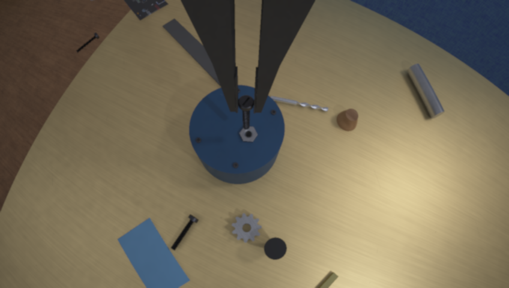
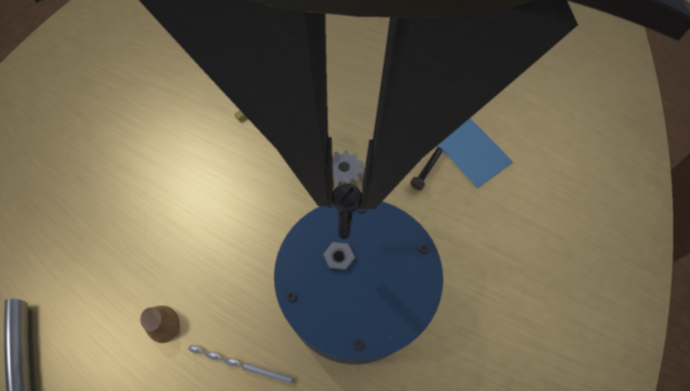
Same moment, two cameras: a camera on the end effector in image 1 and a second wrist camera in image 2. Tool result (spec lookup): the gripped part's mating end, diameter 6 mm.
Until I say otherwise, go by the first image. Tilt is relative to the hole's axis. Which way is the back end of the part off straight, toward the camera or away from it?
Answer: Away from the camera, by 2.8°.
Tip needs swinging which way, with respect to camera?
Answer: Away from the camera.
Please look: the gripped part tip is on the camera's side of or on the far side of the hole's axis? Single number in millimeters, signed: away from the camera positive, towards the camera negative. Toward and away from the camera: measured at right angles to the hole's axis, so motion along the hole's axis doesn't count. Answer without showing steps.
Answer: -3
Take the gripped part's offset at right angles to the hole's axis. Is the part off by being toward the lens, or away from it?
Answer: Toward the lens, 3 mm.
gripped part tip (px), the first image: [246, 126]
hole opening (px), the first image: [248, 133]
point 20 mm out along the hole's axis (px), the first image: [248, 125]
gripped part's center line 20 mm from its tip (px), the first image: [246, 115]
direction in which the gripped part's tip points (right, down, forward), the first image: [-0.02, 0.37, 0.93]
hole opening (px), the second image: [339, 255]
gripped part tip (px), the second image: [344, 233]
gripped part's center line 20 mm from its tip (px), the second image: [345, 218]
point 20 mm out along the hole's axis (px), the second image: [339, 241]
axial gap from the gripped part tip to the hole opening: 23 mm
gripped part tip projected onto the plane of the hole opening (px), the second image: [343, 250]
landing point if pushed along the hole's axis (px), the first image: [246, 136]
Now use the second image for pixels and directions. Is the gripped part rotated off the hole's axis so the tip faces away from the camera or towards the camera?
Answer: away
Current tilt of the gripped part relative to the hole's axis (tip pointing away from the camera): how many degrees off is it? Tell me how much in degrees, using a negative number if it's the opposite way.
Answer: 2.8
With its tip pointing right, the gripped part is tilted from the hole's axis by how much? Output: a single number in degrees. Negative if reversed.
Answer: -0.3
